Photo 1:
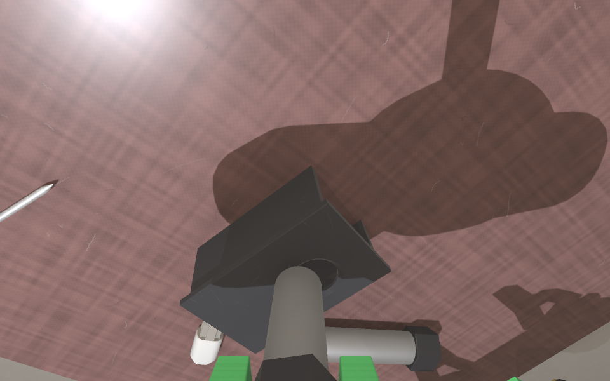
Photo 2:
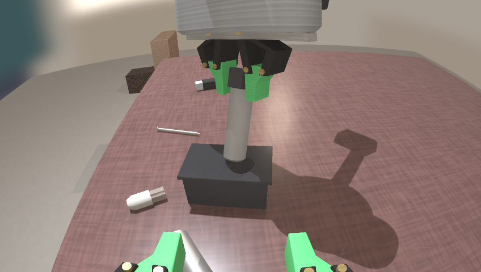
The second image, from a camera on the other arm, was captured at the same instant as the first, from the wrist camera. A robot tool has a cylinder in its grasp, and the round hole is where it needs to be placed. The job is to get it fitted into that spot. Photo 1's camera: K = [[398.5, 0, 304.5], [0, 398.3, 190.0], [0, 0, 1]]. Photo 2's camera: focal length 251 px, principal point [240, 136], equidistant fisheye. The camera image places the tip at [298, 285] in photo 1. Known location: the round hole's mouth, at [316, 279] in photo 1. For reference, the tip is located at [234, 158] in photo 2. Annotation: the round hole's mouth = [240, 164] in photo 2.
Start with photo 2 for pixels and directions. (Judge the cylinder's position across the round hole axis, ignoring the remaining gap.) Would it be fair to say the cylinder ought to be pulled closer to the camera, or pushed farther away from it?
pulled
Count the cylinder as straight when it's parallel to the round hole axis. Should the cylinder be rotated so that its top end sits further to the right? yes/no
no
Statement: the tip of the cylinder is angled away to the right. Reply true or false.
false
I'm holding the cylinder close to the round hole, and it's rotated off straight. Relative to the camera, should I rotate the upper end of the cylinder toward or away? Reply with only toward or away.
toward
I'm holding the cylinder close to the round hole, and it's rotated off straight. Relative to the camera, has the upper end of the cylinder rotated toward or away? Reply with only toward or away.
away
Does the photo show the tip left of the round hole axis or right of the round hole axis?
left
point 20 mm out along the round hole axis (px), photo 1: [322, 314]
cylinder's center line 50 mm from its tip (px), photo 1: [295, 358]
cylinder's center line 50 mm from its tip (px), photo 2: [240, 104]
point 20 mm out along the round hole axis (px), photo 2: [240, 147]
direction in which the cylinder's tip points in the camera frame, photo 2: [-0.11, 0.96, 0.27]
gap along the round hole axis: 3 mm
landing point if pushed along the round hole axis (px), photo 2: [234, 160]
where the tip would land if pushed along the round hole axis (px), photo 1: [297, 280]
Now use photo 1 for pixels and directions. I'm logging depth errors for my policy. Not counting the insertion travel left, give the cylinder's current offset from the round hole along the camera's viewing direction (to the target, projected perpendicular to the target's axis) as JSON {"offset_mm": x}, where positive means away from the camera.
{"offset_mm": -1}
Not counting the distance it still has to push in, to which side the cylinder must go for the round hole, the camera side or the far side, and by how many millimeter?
To the far side, 1 mm.
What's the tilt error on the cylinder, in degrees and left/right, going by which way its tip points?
4° right
